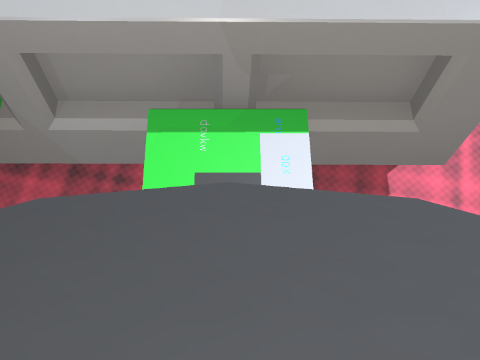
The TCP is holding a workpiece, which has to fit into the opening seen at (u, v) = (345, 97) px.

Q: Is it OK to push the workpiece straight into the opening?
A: No. Move the workpiece 2.60 cm right and 0.23 cm towards the camera. Then push it straight in.
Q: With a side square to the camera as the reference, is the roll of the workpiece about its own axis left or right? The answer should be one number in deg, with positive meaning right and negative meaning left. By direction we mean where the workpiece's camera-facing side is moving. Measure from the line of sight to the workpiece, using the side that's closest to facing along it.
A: 0
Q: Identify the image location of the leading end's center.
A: (227, 129)
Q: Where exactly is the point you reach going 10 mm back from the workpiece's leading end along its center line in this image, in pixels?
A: (227, 168)
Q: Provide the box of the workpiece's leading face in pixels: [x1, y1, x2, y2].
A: [151, 108, 303, 148]
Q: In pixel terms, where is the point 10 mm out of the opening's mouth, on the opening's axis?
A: (350, 136)
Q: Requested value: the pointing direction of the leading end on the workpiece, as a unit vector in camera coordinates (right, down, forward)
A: [0.00, -0.92, 0.39]
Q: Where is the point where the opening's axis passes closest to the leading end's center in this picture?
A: (347, 113)
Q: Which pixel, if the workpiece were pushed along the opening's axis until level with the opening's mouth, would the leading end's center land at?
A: (227, 114)
